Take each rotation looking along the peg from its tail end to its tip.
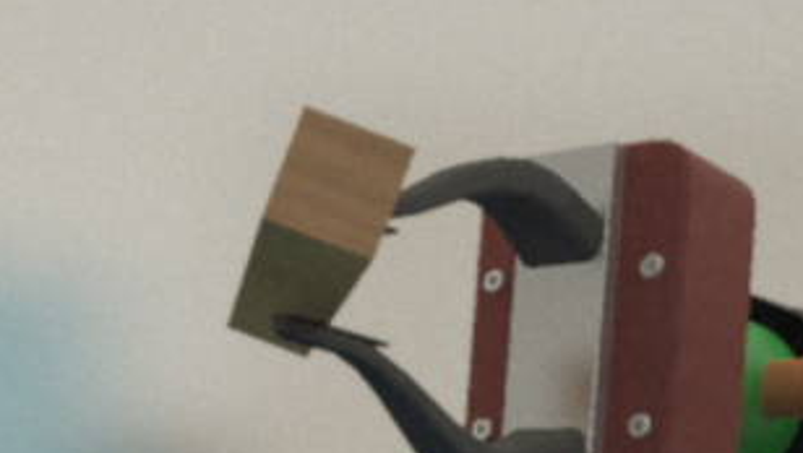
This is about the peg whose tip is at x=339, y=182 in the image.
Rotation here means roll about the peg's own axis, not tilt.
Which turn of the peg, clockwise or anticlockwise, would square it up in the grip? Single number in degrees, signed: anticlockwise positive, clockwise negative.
-16
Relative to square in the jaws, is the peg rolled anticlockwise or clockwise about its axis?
Anticlockwise
